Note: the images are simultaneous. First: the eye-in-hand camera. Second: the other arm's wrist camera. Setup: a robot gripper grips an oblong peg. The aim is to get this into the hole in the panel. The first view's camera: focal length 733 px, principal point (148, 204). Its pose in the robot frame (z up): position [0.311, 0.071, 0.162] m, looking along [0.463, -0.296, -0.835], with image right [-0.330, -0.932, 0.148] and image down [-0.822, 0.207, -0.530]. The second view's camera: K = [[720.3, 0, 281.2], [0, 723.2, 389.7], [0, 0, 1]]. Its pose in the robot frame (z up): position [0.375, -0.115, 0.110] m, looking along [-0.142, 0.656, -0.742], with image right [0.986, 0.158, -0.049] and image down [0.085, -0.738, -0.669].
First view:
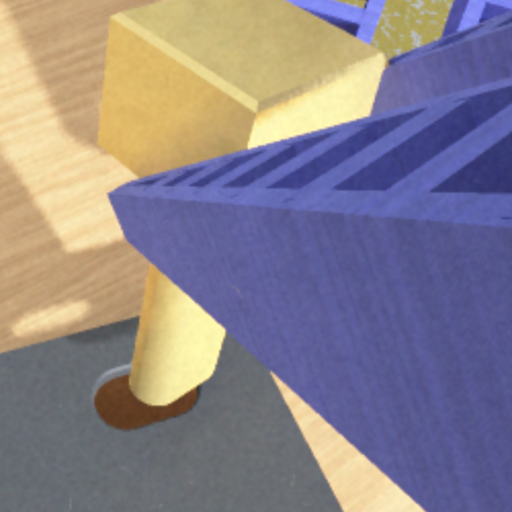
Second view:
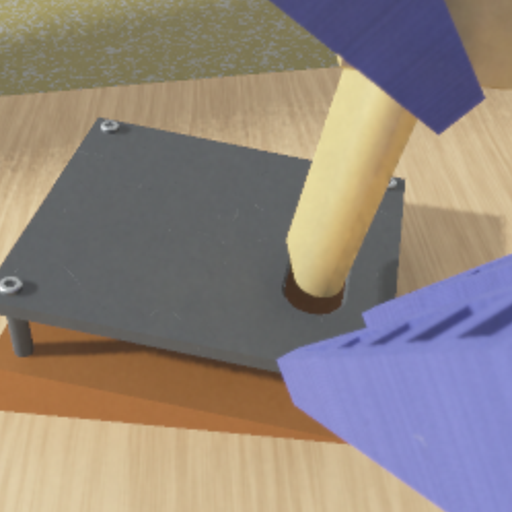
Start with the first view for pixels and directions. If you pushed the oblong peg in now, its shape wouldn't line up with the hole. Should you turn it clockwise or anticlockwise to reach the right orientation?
Turn it clockwise.
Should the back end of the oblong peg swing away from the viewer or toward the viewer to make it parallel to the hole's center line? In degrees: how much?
8.9° toward
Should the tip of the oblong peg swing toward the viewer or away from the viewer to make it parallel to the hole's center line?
Away
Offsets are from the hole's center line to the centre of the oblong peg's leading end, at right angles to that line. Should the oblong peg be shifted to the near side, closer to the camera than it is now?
Yes
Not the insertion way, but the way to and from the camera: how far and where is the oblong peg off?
1 mm too far from the camera
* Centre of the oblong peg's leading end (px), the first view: (172, 372)
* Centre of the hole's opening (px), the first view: (146, 391)
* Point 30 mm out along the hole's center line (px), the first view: (159, 323)
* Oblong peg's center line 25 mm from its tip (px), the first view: (190, 297)
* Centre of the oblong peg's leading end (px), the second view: (314, 261)
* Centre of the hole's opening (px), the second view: (317, 278)
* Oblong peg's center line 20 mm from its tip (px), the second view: (339, 198)
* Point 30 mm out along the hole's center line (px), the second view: (338, 176)
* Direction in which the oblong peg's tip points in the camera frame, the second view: [-0.23, 0.55, 0.81]
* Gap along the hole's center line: 9 mm
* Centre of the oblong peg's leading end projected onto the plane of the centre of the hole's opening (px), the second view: (308, 289)
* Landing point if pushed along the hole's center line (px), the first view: (168, 390)
